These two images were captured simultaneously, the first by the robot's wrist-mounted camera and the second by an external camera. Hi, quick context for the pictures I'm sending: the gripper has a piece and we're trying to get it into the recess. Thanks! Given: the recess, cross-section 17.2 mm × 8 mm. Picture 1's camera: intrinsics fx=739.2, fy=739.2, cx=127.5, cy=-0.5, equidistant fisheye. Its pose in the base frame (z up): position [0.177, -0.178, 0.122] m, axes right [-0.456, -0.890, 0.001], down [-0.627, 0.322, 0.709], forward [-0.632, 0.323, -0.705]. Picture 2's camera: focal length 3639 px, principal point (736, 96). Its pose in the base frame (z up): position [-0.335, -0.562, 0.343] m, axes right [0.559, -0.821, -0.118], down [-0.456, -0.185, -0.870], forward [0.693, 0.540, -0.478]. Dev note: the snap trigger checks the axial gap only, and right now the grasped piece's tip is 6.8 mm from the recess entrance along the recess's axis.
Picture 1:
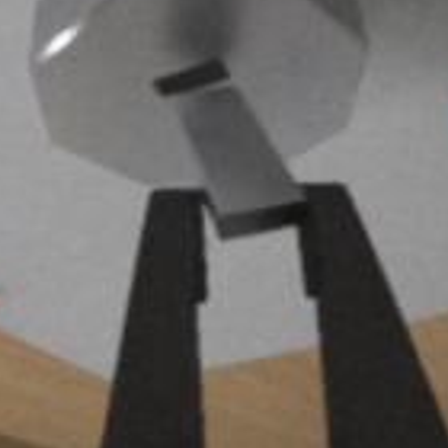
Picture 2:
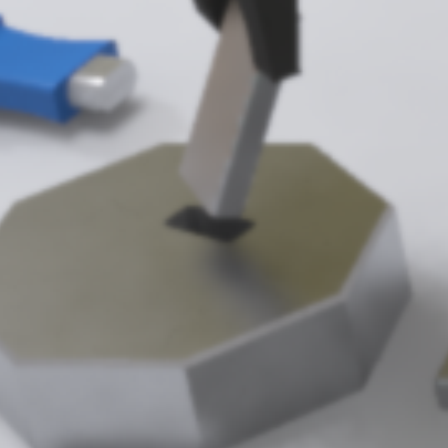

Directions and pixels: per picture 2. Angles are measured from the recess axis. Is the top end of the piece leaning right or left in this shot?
Right.
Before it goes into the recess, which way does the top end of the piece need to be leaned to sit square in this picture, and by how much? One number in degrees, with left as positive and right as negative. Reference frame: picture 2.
25°
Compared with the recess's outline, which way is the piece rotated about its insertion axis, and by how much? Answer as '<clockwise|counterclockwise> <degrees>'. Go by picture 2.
clockwise 25
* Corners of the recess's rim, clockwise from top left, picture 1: (148, 80), (220, 57), (233, 78), (163, 100)
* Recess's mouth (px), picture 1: (191, 79)
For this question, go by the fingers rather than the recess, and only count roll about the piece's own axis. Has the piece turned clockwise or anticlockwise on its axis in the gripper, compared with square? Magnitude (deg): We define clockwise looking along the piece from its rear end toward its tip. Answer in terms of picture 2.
Anticlockwise, 4°
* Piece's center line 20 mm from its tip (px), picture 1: (228, 152)
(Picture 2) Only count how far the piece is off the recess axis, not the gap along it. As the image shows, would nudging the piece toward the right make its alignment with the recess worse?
Yes
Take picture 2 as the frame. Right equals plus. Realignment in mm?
-1.2 mm
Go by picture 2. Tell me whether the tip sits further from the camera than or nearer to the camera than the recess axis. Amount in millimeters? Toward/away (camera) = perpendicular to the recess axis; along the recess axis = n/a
Nearer, 1.9 mm
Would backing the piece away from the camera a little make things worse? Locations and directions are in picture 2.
No
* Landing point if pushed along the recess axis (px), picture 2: (216, 227)
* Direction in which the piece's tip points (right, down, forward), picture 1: [-0.16, -0.36, 0.92]
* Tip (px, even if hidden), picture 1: (202, 102)
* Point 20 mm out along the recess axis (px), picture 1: (196, 155)
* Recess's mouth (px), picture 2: (209, 223)
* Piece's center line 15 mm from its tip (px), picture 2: (231, 123)
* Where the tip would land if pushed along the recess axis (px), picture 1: (200, 77)
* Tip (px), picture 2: (209, 194)
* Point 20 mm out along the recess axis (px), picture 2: (188, 127)
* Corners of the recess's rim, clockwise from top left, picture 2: (159, 224), (189, 203), (259, 222), (230, 244)
